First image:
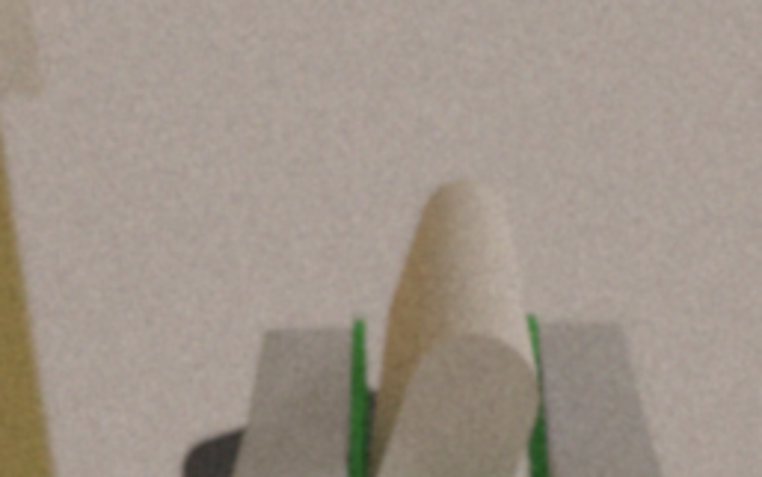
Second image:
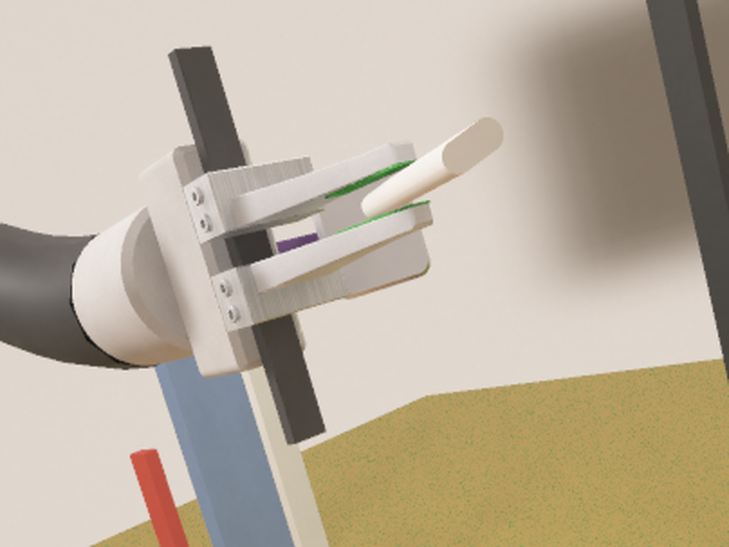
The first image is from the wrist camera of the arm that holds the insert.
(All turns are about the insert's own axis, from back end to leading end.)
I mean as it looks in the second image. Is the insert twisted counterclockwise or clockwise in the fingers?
Counterclockwise
